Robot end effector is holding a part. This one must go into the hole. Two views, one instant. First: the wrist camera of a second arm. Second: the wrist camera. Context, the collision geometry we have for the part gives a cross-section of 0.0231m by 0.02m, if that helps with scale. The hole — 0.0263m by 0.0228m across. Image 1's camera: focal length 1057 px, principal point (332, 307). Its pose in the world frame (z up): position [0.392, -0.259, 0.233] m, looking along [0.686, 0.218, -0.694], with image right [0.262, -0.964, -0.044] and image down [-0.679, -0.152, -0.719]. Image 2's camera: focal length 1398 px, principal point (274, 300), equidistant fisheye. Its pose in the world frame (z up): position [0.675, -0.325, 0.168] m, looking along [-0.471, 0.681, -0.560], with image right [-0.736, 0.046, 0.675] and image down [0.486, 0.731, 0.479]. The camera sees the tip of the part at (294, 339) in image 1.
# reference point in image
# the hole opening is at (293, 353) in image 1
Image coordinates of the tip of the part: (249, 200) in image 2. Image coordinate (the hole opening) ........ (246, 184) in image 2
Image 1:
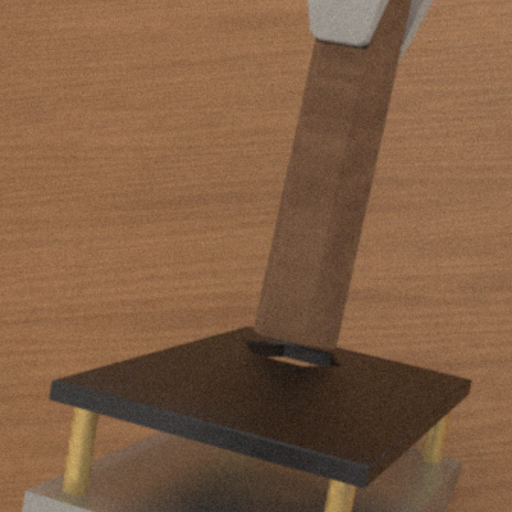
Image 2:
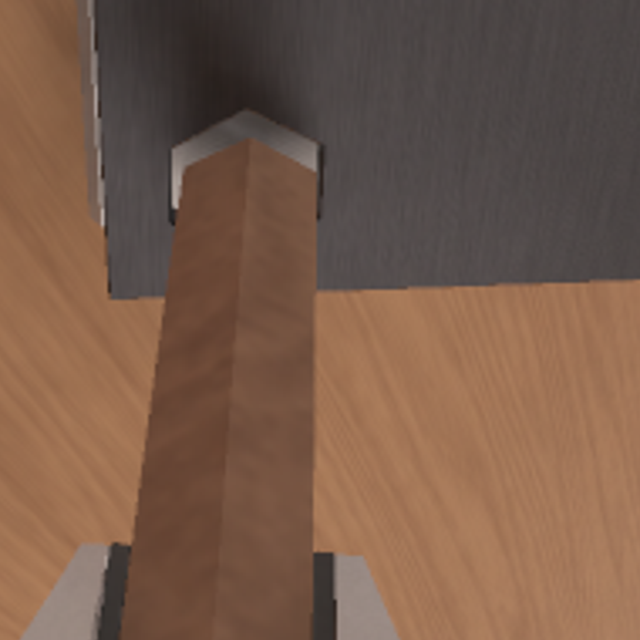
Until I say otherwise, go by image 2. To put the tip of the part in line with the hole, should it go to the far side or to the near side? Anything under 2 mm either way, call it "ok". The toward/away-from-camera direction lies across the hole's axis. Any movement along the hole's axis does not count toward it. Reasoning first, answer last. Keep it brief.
Image 2: leading end at (249, 200), hole at (246, 184)
Image 1: leading end at (294, 339), hole at (293, 353)
Let g be the gap along the axis, d the offset away from image 2's camera, and s the offset to the right in image 2
s ≈ 0.2 mm
In image 2 it looks 2.5 mm out along the axis: 0.57 g + 0.82 d = 2.5
In image 1 it looks 3.5 mm out along the axis: 0.98 g + 0.04 d - 0.2 s = 3.5
Solving: g = 3.6 mm, d = 0.6 mm
=> ok

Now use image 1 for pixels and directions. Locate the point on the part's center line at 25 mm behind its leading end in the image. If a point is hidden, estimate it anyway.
(314, 244)

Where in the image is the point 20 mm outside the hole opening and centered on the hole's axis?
(307, 277)

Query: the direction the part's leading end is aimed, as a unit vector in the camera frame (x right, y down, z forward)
[-0.21, 0.98, 0.04]

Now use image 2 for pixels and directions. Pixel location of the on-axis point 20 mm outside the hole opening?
(256, 264)

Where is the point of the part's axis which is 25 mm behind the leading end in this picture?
(241, 305)

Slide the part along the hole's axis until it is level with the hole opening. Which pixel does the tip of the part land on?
(247, 187)

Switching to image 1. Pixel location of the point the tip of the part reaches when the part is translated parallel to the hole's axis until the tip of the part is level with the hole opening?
(291, 353)

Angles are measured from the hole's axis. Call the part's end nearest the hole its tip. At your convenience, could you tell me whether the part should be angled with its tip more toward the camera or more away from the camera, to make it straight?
Away

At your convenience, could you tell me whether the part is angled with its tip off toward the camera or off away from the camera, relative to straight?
Toward
